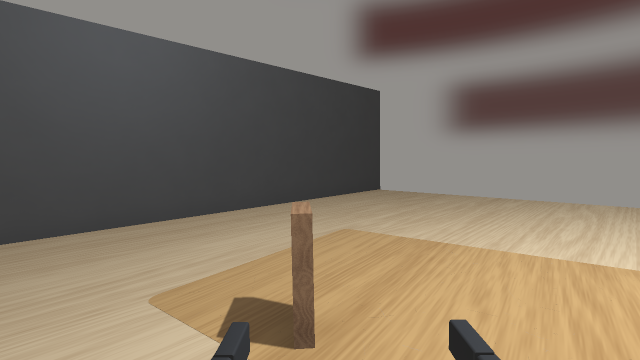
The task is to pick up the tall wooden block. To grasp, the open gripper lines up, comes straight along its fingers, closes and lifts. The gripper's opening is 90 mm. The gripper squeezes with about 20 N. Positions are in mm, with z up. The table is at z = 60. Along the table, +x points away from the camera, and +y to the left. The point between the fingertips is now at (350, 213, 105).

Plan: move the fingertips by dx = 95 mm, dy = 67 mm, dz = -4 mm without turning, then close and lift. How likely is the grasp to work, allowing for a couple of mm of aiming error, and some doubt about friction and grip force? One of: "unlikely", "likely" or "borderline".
unlikely

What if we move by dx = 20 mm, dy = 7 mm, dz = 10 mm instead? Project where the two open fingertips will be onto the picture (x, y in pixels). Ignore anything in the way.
(244, 295) and (419, 293)

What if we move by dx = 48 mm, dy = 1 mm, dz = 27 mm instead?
(264, 247) and (414, 245)

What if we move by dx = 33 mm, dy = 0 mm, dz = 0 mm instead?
(263, 302) and (423, 301)

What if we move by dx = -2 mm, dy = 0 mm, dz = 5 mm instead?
(248, 328) and (450, 326)

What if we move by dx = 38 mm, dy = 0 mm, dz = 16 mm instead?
(263, 272) and (421, 270)

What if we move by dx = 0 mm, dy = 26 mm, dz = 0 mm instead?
(193, 337) and (391, 335)

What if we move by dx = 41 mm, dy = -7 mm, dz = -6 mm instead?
(278, 307) and (432, 305)
